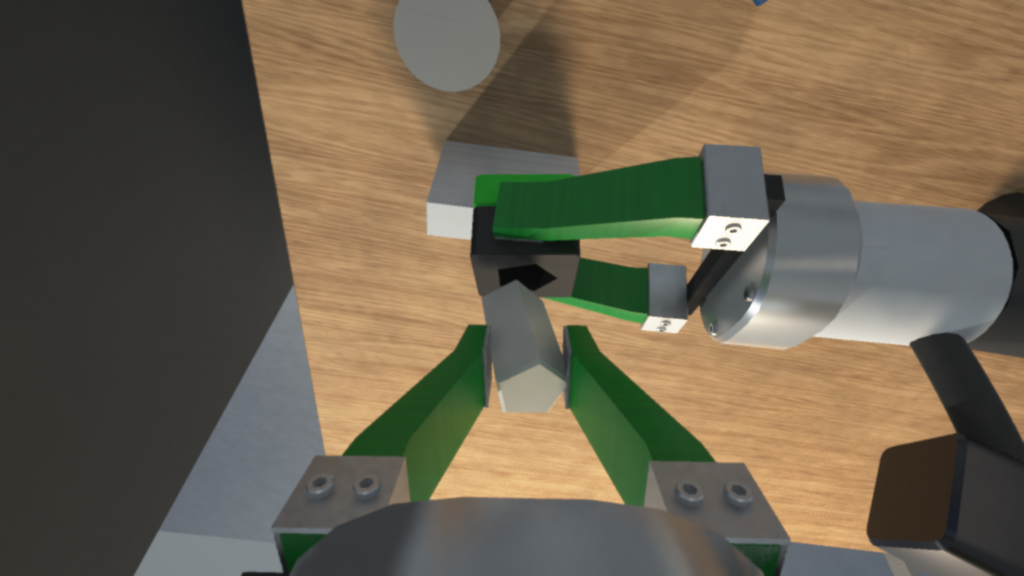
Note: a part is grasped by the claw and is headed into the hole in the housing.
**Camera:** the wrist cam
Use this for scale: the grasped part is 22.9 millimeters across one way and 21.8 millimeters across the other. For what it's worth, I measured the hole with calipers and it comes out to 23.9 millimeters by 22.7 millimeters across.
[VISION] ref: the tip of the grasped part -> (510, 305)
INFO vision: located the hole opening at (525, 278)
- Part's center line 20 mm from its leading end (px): (519, 340)
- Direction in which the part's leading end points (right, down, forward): [-0.15, -0.55, 0.82]
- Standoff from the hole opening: 13 mm
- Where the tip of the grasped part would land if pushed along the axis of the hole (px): (511, 275)
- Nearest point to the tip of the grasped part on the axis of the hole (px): (524, 308)
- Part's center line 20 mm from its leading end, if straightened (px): (509, 358)
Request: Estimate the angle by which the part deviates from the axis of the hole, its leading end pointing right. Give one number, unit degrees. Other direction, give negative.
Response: -10
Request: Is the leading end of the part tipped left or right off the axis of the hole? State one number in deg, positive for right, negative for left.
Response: -10
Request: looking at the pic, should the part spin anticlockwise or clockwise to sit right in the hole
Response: clockwise
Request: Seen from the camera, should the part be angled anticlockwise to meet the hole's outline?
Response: No
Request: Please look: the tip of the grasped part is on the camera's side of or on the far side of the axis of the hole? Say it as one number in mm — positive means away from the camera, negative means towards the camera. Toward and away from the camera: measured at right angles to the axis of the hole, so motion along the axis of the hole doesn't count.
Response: -2
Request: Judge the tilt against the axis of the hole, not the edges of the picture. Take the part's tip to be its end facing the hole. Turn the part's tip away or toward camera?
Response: toward
